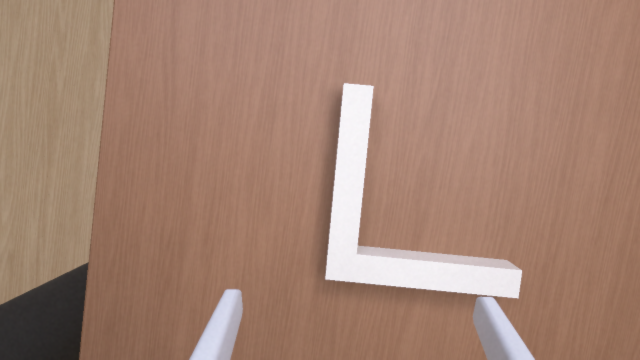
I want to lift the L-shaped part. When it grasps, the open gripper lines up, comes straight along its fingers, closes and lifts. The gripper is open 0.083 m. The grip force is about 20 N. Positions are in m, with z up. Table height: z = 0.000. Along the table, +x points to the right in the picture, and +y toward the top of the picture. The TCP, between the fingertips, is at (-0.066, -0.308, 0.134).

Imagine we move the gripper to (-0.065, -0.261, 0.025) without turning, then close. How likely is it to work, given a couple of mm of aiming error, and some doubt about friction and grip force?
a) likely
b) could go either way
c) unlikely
b
